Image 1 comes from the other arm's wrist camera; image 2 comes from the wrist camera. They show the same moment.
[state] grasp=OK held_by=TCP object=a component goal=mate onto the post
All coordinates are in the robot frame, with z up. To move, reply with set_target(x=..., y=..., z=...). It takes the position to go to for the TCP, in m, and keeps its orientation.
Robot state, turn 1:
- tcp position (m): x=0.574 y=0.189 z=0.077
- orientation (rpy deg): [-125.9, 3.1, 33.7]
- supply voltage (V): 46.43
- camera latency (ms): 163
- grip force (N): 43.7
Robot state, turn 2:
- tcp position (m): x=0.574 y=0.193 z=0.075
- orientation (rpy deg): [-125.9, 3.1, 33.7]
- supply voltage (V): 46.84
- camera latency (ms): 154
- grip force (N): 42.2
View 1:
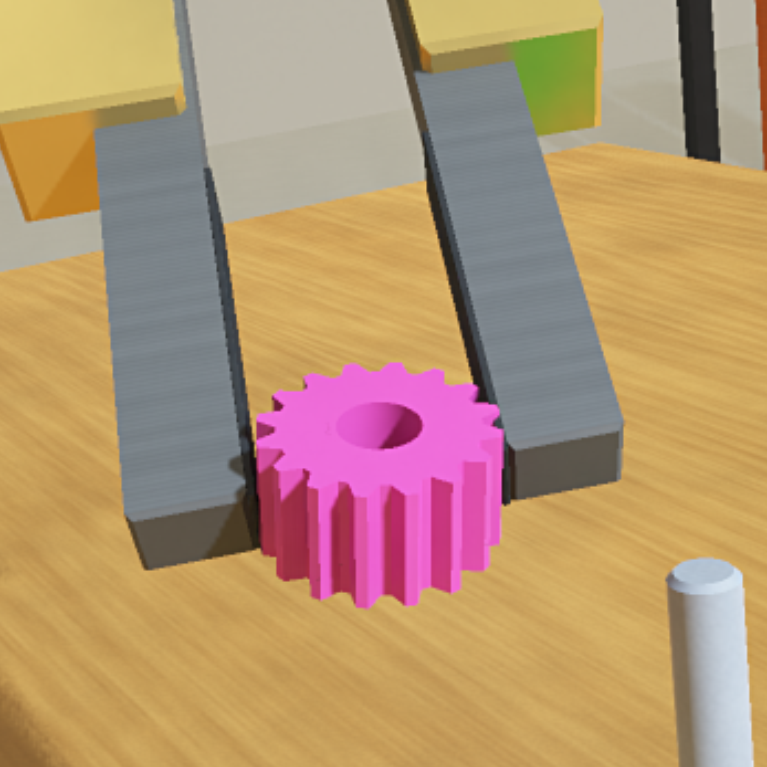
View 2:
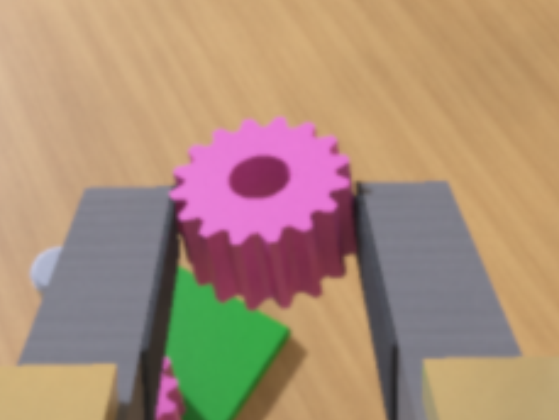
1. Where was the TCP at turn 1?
x=0.574 y=0.189 z=0.077
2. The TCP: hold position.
set_target(x=0.574, y=0.193, z=0.075)
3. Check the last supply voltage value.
46.84 V
